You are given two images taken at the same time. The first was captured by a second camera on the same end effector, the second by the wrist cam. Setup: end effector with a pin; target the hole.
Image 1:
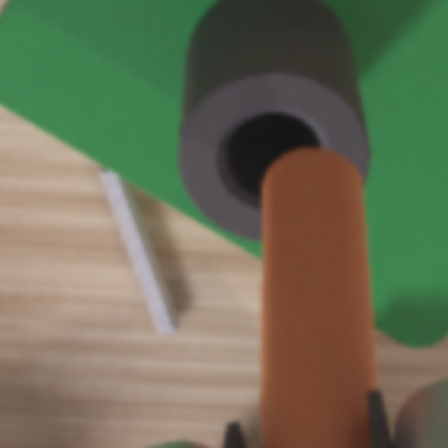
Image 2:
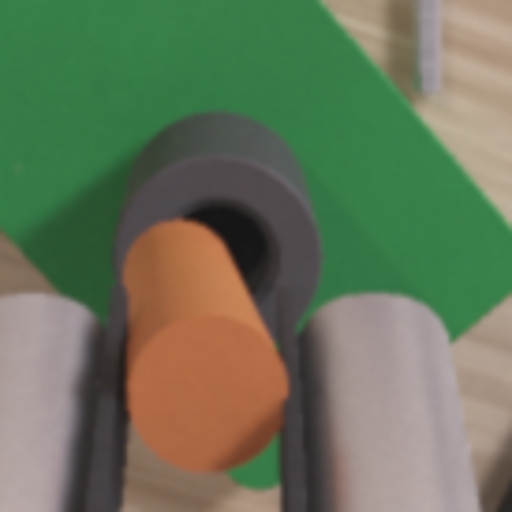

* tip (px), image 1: (312, 190)
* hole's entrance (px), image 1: (274, 160)
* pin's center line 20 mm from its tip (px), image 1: (316, 293)
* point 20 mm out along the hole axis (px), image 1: (278, 238)
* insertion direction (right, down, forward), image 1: [-0.04, -0.55, 0.83]
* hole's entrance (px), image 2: (217, 259)
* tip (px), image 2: (177, 275)
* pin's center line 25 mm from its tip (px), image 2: (187, 312)
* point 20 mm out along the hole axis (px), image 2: (218, 306)
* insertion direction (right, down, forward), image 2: [-0.02, -0.30, 0.95]
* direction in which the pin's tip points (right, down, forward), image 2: [-0.07, -0.19, 0.98]
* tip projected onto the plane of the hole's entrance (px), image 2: (179, 255)
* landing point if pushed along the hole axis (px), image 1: (309, 156)

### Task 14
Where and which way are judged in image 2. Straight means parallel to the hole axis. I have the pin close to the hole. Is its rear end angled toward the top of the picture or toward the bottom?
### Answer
Top

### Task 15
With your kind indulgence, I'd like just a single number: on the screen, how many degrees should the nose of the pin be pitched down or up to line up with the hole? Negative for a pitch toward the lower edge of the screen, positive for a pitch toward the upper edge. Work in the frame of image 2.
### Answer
+6°

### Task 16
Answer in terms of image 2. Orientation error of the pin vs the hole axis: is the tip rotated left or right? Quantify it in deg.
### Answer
left, 3°

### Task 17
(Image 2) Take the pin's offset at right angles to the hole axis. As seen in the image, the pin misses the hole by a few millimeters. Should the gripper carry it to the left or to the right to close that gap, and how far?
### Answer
To the right, 4.3 mm

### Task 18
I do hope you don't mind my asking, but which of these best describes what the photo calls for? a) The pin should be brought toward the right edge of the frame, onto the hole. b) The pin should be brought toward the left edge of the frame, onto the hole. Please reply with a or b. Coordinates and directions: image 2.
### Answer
a

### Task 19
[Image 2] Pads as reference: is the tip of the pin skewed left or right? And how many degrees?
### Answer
left, 4°

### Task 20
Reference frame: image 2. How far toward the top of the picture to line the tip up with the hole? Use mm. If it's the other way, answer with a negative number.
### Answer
-0.5
